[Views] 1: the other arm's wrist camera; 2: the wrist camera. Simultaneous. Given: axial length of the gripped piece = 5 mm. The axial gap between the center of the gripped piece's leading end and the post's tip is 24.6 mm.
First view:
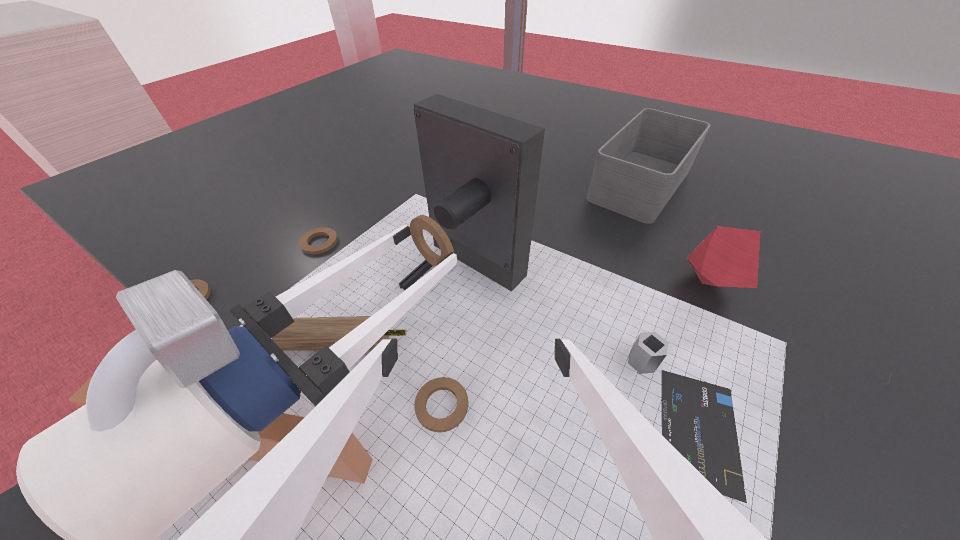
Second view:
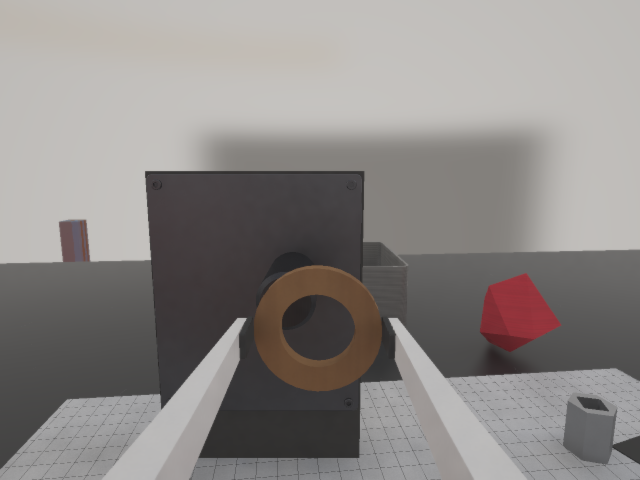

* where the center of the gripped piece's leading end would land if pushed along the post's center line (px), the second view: [318, 303]
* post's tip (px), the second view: [285, 302]
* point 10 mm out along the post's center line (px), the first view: [434, 223]
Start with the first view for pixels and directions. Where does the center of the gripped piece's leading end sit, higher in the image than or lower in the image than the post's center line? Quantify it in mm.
10.4 mm lower
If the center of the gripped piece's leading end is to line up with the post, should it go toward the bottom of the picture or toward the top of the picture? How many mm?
10.4 mm up
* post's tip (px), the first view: [443, 217]
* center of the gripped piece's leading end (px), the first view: [434, 241]
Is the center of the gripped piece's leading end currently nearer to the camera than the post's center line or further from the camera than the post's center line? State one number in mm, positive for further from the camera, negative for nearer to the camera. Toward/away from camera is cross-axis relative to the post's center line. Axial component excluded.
-8.9
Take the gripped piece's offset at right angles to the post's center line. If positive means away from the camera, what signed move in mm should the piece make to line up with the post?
+8.9 mm
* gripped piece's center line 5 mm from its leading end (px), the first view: [429, 244]
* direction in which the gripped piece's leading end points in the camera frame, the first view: [0.68, -0.54, 0.50]
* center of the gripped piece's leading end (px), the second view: [318, 325]
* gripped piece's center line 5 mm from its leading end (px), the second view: [317, 331]
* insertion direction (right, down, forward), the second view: [0.00, -0.16, 0.99]
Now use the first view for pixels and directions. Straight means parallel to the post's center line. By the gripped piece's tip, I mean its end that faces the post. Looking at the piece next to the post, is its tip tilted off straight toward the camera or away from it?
Its tip is tilted off toward the camera.
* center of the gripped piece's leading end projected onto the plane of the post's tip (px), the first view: [456, 224]
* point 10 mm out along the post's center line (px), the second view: [283, 310]
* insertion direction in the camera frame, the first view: [0.64, -0.56, 0.52]
